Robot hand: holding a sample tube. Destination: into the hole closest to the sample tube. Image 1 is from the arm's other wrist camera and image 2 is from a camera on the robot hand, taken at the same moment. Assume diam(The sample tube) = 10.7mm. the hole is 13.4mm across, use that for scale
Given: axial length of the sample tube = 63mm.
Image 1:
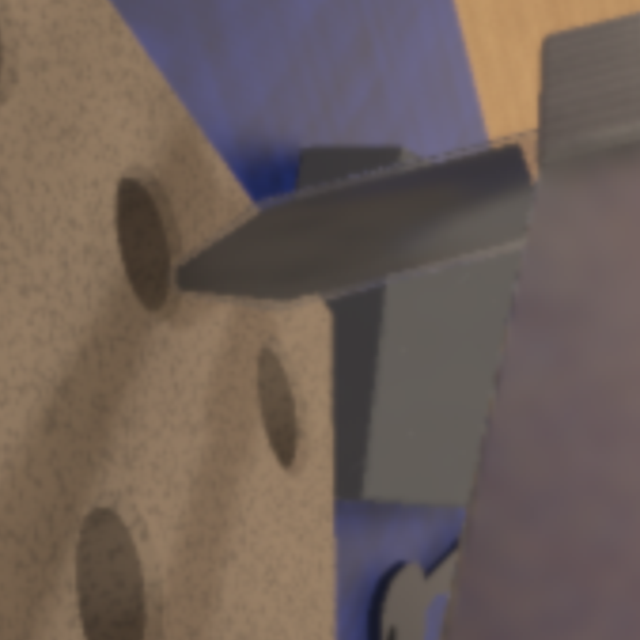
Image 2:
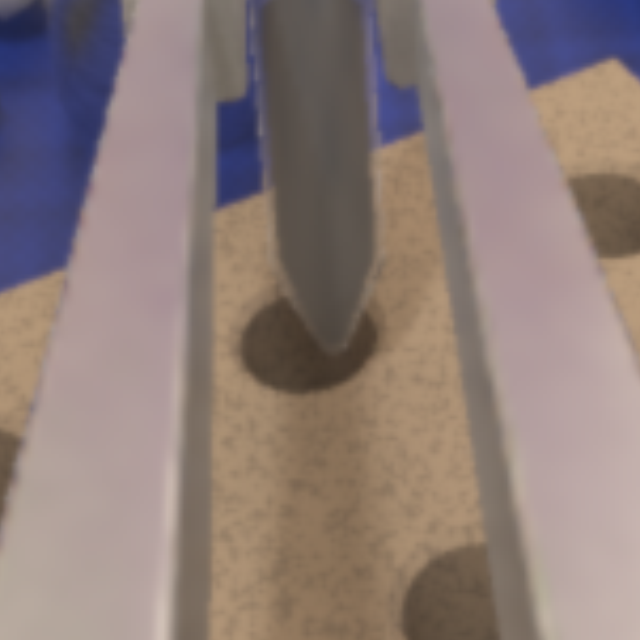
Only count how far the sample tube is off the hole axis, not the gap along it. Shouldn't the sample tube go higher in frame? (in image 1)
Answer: Yes
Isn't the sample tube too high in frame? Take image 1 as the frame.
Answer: No
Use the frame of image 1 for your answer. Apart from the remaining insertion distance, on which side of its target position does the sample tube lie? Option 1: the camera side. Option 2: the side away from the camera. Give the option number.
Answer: 1
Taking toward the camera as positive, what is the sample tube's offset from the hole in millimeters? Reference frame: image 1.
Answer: 2 mm
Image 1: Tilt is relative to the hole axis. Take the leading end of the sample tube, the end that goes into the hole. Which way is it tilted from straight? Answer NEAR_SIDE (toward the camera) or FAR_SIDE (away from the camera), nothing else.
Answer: NEAR_SIDE
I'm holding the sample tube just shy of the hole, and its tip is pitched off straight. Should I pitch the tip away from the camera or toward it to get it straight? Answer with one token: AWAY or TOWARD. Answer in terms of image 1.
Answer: AWAY
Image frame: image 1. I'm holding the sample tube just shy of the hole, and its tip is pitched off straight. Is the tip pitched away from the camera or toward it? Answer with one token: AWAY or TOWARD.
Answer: TOWARD
